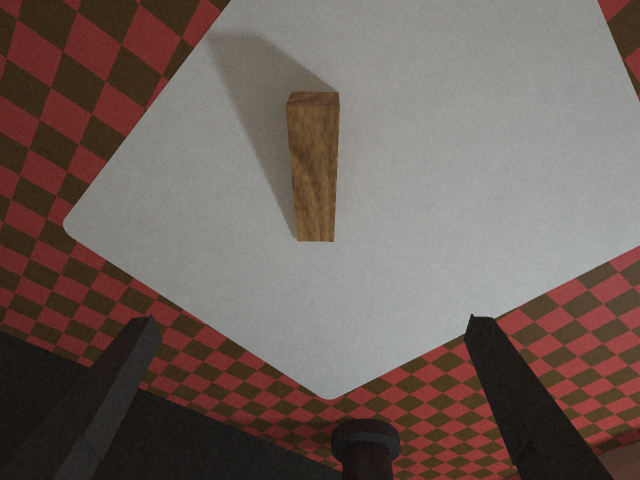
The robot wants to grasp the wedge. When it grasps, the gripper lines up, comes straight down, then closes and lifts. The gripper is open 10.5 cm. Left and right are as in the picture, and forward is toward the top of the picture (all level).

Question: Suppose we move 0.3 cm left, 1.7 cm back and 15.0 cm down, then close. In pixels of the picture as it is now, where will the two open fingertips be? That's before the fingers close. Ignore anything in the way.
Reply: (244, 184) and (389, 182)

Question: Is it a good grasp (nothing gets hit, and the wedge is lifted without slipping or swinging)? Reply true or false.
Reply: true

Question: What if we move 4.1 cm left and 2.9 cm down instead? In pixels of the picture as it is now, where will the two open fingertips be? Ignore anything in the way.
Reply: (87, 272) and (341, 270)

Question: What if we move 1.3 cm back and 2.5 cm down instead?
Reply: (189, 302) and (440, 301)

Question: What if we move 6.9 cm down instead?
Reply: (213, 223) and (422, 221)

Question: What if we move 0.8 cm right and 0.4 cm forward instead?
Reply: (177, 319) and (493, 319)

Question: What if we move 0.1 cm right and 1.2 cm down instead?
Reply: (172, 302) and (457, 301)

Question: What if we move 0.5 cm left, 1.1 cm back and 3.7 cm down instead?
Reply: (187, 280) and (423, 279)

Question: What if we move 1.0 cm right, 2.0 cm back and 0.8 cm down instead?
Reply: (203, 346) and (473, 346)

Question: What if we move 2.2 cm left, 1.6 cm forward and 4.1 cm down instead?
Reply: (134, 224) and (388, 221)
